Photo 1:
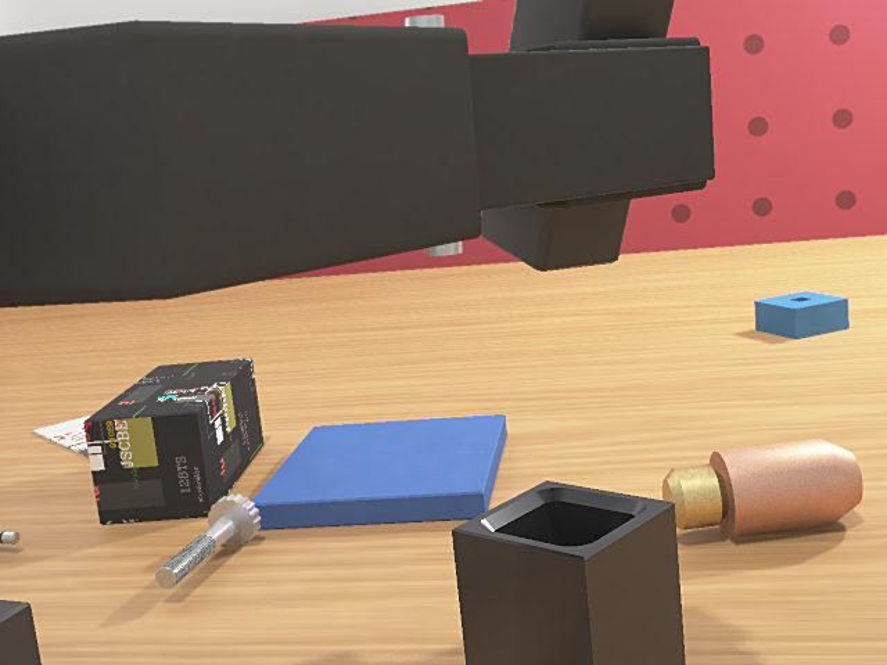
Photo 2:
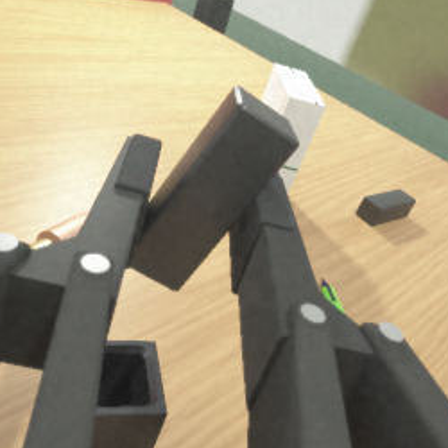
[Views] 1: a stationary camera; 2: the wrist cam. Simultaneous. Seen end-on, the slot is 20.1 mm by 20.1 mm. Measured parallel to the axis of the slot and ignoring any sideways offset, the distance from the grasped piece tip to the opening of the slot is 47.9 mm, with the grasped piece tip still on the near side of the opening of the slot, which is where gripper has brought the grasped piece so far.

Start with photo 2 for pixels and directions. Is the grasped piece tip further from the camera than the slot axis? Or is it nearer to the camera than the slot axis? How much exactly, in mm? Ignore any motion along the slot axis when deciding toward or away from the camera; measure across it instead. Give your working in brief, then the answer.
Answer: Photo 2: tip at x=152, y=260, slot at x=119, y=374
Photo 1: tip at x=547, y=249, slot at x=563, y=514
Let g be the gap along the axis, d the offset away from photo 2's camera, and s the offset to the right in photo 2
s ≈ -0.7 mm
In photo 2 it looks 31.3 mm out along the axis: 0.62 g + 0.78 d = 31.3
In photo 1 it looks 45.5 mm out along the axis: 0.94 g + 0.2 d - 0.29 s = 45.5
Solving: g = 47.7 mm, d = 2.2 mm
=> 2.2 mm further
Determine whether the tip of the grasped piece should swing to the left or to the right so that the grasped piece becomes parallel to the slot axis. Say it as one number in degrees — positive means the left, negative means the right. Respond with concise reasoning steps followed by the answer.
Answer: Tip at x=152, y=260
50 mm back along its center line: x=258, y=124
If it were straight, that would be at x=200, y=102
The difference has a component of 62.9 px to the right
At about 4.06 px/mm, that's 62.9 / 4.06 = 15.5 mm
Its back end leans asin(15.5 / 50) = 18° that way, so its tip points to the left
=> -18
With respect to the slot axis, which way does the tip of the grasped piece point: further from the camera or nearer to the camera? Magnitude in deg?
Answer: 6° nearer
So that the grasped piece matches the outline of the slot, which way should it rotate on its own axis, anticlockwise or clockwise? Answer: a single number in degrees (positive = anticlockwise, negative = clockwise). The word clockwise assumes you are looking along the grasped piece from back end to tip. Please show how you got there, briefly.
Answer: Across its tip, its midline runs from x=126, y=246 to x=176, y=274
Matched to the slot, that would run from x=126, y=250 to x=176, y=269
So it's rolled about 14° clockwise
=> 14
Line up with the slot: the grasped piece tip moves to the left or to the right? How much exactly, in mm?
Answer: 0.7 mm right
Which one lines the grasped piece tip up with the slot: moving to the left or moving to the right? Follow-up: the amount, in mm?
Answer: 0.7 mm right
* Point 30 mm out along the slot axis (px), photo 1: x=549, y=352
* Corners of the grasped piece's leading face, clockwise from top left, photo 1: x=479, y=235, x=554, y=229, x=615, y=263, x=539, y=272
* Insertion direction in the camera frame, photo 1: [0.10, 0.98, 0.18]
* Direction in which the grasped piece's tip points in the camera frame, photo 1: [-0.14, 0.91, 0.39]
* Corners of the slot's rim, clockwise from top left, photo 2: x=87, y=349, x=145, y=349, x=153, y=401, x=88, y=403
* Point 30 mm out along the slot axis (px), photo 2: x=139, y=310
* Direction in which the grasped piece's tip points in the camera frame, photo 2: [-0.58, 0.74, 0.34]
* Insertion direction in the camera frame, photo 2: [-0.29, 0.83, 0.47]
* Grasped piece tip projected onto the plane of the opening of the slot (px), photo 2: x=118, y=369
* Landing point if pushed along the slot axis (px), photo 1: x=569, y=511
